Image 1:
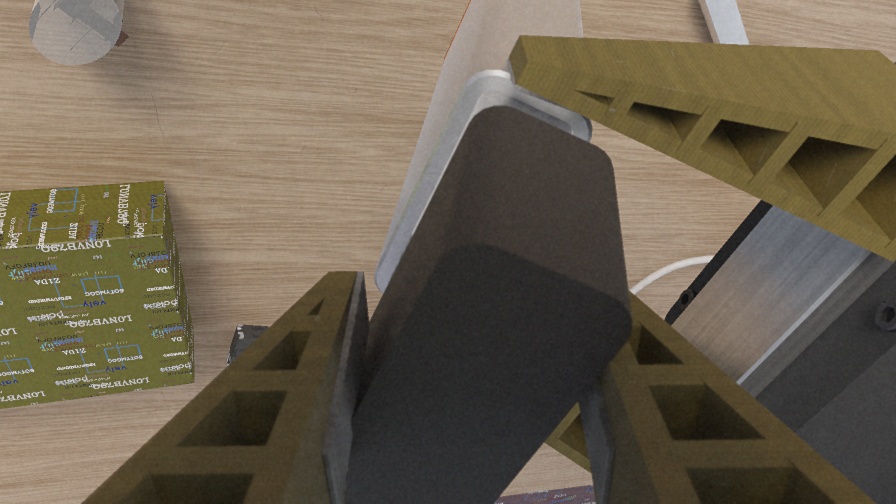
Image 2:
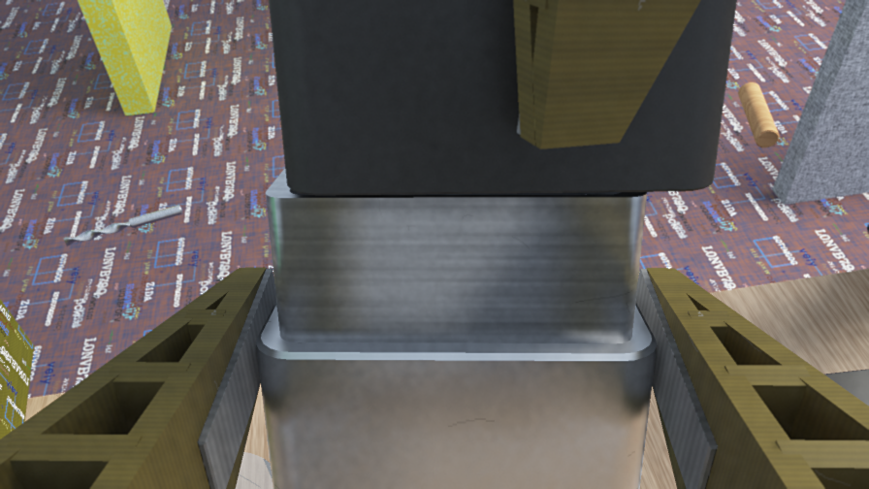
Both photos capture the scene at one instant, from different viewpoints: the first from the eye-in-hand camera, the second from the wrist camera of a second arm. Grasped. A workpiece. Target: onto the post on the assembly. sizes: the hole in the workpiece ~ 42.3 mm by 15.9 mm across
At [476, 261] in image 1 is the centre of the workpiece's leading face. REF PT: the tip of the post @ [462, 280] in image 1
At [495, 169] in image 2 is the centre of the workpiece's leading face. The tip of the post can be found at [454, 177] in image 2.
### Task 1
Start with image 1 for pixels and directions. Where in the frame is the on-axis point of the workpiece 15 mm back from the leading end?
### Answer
[465, 335]
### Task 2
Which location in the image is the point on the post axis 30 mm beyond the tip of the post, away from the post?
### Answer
[435, 448]
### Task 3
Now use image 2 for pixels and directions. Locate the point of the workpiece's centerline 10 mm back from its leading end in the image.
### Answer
[496, 80]
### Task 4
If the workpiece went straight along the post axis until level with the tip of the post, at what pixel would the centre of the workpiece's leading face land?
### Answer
[494, 177]
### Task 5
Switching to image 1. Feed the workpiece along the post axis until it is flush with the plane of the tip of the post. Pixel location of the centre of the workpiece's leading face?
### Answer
[477, 257]
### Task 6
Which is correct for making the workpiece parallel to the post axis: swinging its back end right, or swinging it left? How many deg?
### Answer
0.3° right
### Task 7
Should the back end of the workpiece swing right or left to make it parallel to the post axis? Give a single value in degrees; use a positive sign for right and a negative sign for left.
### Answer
0.3
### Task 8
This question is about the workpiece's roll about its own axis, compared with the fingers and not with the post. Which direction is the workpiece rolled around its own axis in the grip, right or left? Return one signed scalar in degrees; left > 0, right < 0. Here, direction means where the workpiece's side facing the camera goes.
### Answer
-25.0
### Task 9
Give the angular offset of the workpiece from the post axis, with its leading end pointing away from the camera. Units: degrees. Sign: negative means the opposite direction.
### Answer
-0.5
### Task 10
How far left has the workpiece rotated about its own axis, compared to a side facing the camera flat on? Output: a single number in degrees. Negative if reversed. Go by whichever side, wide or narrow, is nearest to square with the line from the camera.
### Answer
-17.7
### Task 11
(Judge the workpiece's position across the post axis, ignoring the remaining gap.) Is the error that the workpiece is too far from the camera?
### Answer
No
